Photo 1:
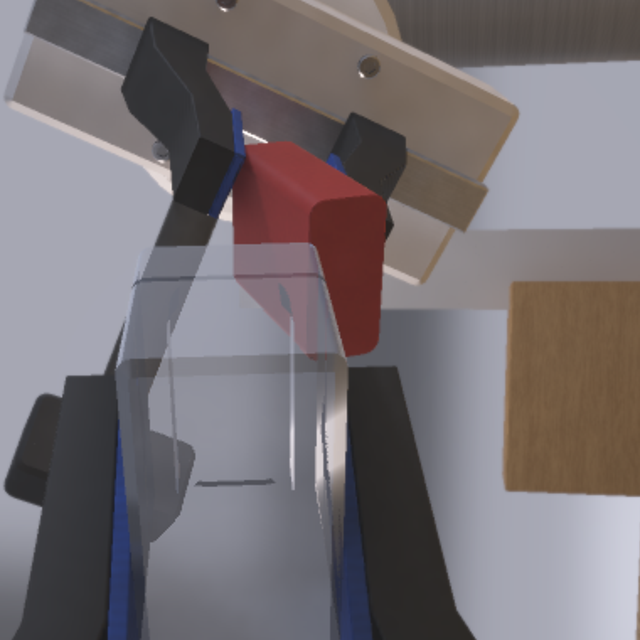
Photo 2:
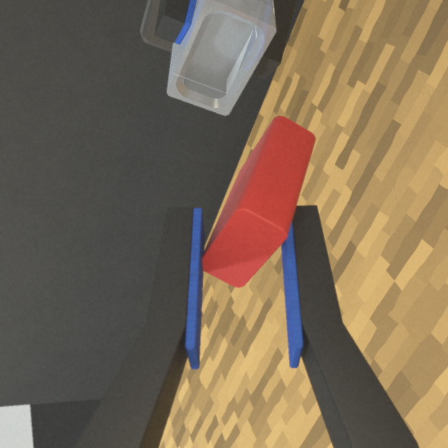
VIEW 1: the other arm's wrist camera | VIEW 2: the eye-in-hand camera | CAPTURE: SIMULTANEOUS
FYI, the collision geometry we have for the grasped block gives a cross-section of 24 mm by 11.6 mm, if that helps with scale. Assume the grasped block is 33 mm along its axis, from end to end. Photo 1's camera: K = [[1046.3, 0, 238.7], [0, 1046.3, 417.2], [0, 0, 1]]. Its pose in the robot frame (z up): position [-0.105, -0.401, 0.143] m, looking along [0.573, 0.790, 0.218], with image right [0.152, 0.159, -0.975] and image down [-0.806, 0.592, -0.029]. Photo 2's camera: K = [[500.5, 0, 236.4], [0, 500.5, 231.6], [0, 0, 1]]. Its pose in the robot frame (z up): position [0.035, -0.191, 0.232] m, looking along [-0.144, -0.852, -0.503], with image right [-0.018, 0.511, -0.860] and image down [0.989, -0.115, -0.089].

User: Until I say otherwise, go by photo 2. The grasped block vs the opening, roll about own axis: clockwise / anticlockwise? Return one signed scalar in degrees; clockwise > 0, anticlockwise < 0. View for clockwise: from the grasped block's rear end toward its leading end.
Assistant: -1
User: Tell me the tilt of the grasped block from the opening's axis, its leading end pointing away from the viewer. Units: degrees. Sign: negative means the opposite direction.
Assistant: 8
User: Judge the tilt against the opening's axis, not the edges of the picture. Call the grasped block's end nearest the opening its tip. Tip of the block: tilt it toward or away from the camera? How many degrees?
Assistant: Toward, 8°
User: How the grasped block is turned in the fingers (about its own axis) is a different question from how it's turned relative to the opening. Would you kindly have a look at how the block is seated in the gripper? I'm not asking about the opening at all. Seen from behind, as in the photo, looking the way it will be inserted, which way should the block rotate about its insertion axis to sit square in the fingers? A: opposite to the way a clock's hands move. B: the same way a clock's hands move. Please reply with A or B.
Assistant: A
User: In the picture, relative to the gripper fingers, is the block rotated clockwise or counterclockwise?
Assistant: It's rotated clockwise.
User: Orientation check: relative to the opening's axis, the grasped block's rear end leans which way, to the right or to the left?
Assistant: left
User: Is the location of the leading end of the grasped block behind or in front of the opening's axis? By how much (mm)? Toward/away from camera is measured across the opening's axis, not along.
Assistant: 8 mm behind
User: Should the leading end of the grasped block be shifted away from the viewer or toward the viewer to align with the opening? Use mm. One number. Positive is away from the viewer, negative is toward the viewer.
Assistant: -8
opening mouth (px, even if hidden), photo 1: (231, 377)
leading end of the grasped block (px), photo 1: (346, 280)
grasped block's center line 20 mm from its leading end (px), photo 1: (294, 238)
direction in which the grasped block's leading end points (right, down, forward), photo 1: [0.32, 0.44, -0.84]
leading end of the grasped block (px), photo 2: (275, 157)
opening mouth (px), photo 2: (218, 63)
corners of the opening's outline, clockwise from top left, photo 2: (214, 13), (261, 33), (222, 105), (179, 90)
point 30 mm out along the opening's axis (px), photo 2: (216, 138)
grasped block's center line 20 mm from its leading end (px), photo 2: (255, 209)
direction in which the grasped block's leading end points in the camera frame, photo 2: [0.27, -0.69, 0.67]
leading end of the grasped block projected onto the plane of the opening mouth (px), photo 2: (270, 86)
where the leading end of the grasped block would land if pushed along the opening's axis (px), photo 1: (373, 368)
